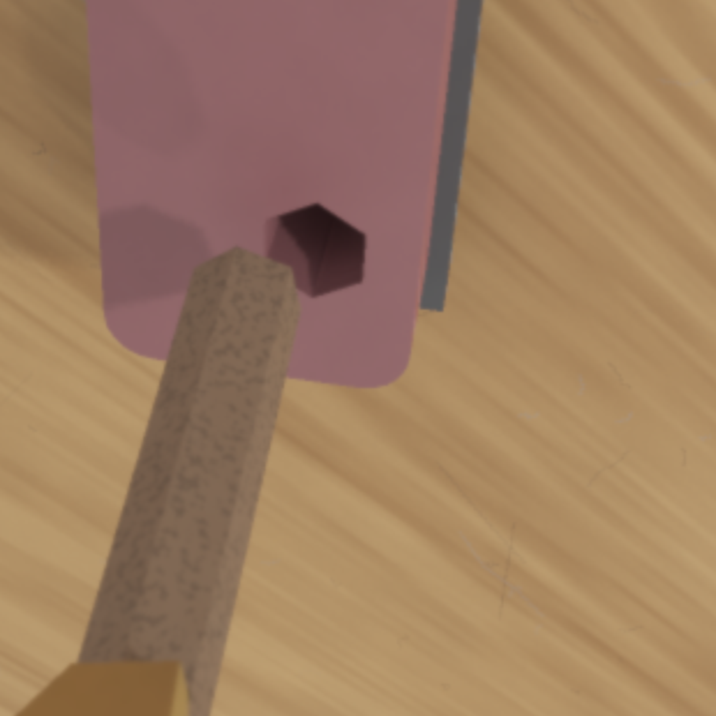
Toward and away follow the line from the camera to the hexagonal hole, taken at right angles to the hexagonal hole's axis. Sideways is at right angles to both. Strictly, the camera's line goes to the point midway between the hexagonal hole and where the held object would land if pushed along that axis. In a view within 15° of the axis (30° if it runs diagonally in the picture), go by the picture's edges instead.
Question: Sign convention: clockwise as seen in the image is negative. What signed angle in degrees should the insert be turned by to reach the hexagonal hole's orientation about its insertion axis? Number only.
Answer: -11

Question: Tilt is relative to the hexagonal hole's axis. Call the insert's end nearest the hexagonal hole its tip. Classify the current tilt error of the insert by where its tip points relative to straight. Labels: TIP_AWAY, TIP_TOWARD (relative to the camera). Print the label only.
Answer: TIP_TOWARD

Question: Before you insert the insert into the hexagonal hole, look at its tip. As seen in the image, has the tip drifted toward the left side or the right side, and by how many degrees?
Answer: The left side, 2 degrees

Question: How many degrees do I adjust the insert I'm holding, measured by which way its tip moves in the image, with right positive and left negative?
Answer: 2°

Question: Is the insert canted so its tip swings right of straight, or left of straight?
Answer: Left

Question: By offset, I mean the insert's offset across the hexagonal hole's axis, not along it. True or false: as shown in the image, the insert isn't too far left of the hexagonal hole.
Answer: False
